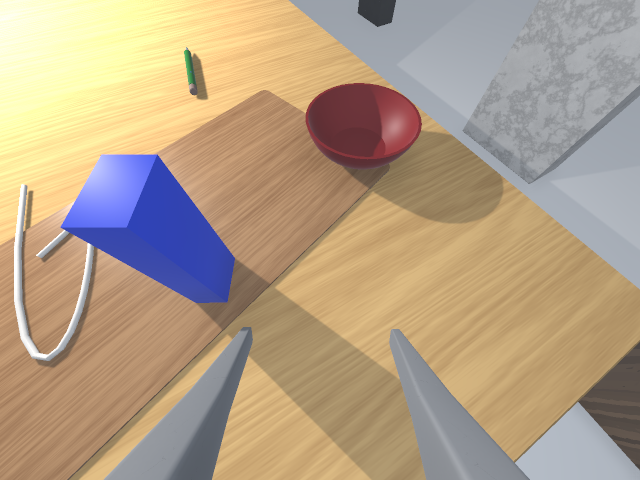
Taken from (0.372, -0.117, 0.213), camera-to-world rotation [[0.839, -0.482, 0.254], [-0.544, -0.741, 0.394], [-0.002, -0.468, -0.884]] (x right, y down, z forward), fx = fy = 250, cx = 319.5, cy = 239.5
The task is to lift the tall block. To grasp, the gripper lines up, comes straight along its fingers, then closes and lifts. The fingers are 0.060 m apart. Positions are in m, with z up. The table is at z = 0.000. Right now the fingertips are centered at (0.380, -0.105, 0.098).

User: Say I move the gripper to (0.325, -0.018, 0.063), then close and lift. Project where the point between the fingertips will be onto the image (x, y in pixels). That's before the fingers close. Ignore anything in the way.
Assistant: (173, 269)

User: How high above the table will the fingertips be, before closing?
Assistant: 0.063 m

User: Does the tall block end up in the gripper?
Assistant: Yes
